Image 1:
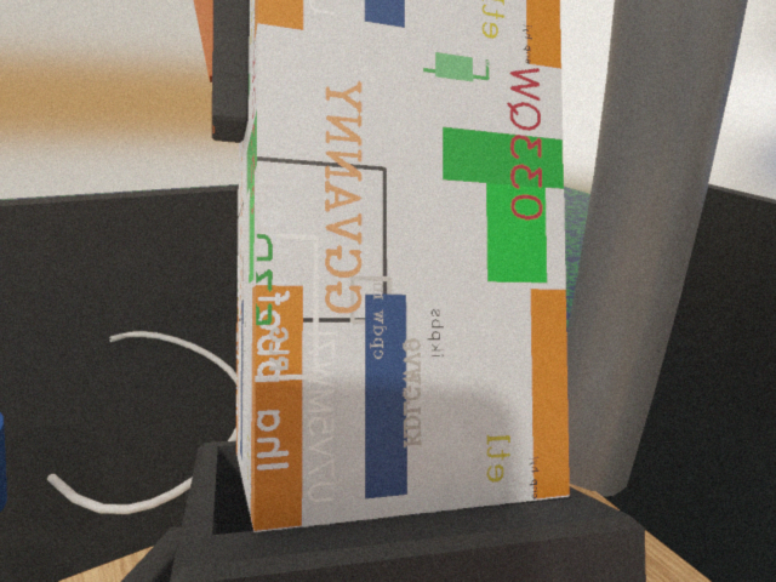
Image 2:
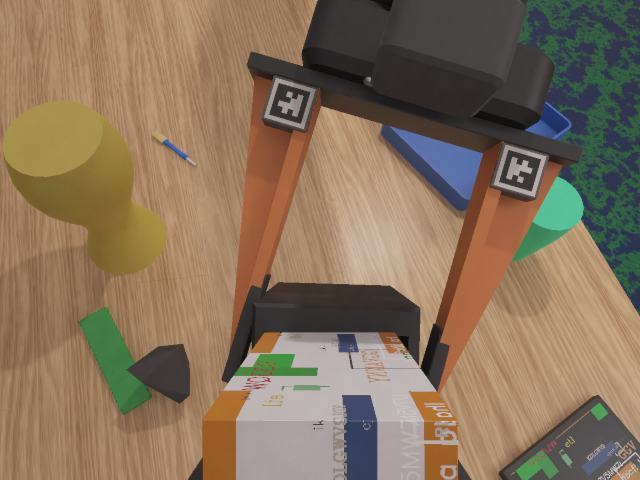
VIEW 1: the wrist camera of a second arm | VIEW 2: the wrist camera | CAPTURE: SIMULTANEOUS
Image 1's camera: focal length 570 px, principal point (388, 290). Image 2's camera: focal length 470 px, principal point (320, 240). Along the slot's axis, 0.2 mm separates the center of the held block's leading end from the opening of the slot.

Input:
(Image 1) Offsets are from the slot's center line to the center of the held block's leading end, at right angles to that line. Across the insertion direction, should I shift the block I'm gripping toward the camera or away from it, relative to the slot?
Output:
I should shift it away from the camera.
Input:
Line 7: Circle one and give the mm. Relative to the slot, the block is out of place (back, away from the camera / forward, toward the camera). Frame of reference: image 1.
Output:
Forward, toward the camera, 2.6 mm
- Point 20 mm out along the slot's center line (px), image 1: (364, 350)
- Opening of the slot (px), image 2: (333, 406)
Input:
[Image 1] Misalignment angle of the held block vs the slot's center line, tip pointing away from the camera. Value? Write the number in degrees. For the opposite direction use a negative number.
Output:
0.0
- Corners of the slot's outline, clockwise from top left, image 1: (217, 446), (445, 432), (572, 498), (212, 535)
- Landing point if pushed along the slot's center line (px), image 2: (329, 397)
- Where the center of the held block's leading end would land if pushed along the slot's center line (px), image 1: (377, 471)
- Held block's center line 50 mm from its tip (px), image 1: (377, 174)
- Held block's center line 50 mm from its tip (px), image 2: (329, 469)
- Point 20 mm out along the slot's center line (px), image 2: (334, 430)
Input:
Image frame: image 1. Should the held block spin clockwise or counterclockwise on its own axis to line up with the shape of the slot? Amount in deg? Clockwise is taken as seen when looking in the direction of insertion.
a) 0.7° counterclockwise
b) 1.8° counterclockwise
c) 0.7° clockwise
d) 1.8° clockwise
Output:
d
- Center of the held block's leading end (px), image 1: (377, 470)
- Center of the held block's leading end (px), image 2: (329, 397)
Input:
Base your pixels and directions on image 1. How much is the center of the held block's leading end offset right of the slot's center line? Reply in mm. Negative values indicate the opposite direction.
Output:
2.2
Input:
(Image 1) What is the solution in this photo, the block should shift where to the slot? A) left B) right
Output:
A
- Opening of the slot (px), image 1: (364, 467)
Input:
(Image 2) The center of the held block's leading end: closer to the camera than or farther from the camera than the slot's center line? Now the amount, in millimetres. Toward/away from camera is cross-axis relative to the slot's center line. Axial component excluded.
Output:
Closer, 3.1 mm
